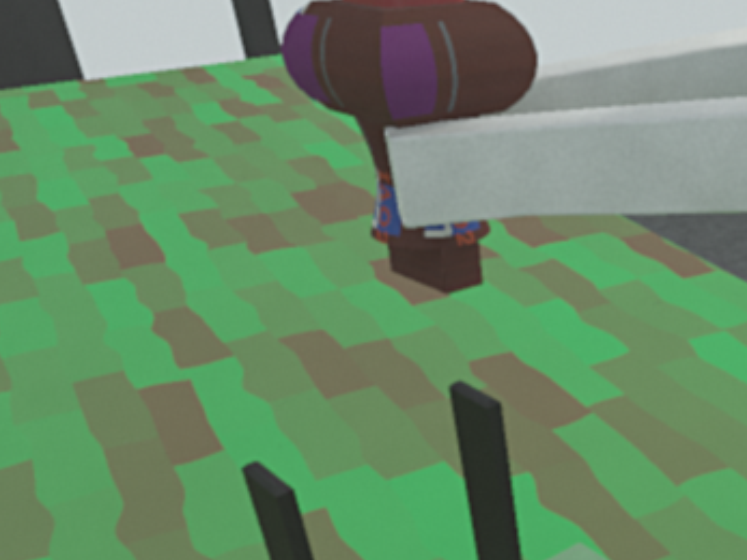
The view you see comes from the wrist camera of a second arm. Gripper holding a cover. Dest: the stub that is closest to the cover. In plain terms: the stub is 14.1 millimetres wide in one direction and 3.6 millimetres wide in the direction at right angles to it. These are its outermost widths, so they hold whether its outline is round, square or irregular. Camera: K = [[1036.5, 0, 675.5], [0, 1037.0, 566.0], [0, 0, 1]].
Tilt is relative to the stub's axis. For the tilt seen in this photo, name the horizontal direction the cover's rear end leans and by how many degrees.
Right, 2°
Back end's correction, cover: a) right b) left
b
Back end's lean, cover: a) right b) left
a
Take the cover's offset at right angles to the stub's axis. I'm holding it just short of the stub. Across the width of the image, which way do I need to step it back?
To the right.
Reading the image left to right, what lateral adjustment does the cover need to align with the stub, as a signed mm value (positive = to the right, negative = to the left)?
+4 mm
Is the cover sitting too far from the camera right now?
Yes
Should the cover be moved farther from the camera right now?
No
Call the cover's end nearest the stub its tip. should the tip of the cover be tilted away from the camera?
yes
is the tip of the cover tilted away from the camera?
no
